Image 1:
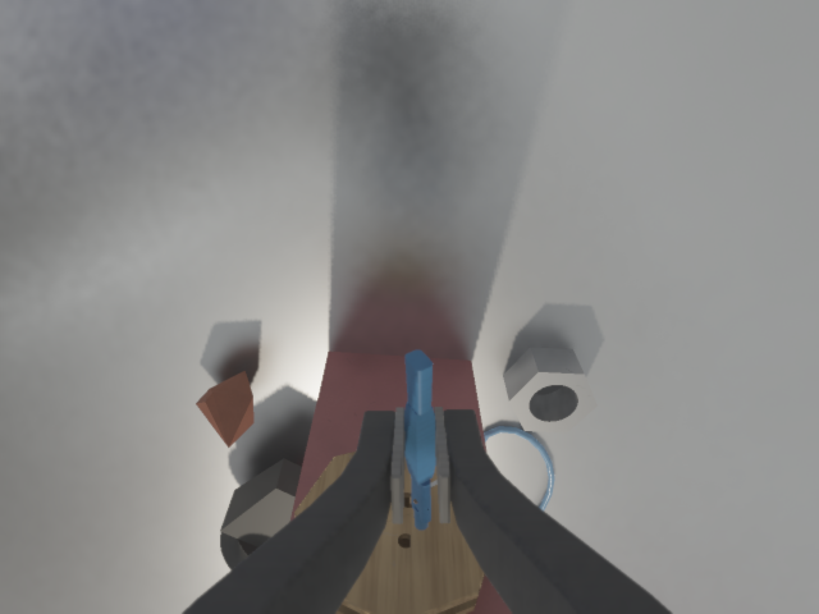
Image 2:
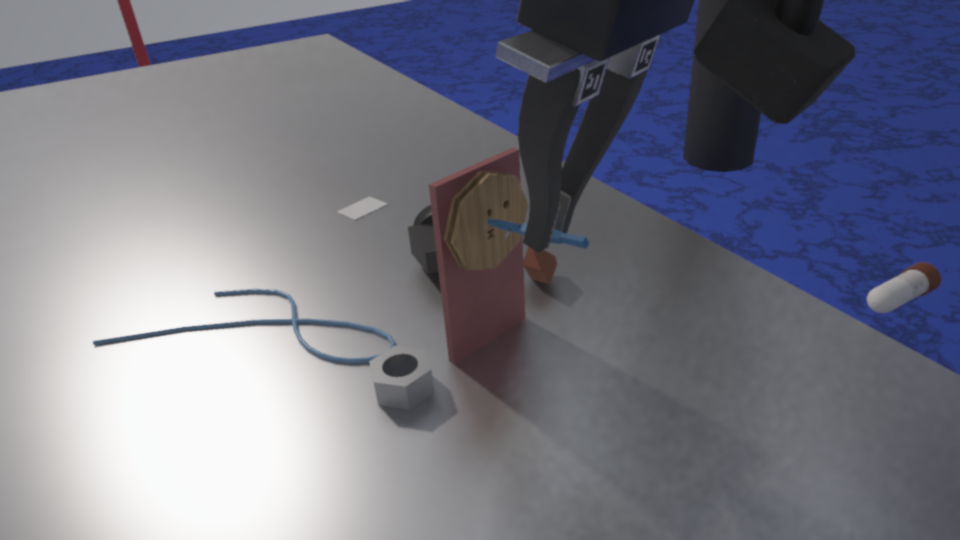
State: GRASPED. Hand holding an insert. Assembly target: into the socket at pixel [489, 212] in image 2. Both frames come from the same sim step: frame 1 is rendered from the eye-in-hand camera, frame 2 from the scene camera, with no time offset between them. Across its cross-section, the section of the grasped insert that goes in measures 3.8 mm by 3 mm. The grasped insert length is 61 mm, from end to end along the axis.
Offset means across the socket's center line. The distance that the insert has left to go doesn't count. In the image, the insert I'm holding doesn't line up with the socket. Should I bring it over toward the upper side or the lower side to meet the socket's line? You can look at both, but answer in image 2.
upper
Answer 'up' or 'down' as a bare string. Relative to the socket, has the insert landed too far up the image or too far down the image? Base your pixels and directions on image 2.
down
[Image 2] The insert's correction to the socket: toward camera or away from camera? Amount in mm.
Away from camera, 1.5 mm.
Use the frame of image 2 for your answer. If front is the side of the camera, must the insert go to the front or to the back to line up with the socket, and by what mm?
To the back, 1.5 mm.
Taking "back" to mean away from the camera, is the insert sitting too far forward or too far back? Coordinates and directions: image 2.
too far forward
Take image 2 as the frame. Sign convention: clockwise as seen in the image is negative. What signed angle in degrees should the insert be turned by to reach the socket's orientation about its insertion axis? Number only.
-32
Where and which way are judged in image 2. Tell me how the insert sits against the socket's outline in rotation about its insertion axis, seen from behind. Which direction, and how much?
Counterclockwise, 32 degrees
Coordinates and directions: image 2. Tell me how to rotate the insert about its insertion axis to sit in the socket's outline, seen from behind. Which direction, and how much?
Clockwise, 32 degrees
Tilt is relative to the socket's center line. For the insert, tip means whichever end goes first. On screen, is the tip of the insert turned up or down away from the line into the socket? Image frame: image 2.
down
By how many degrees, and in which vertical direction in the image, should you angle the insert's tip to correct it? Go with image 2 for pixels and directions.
8° up
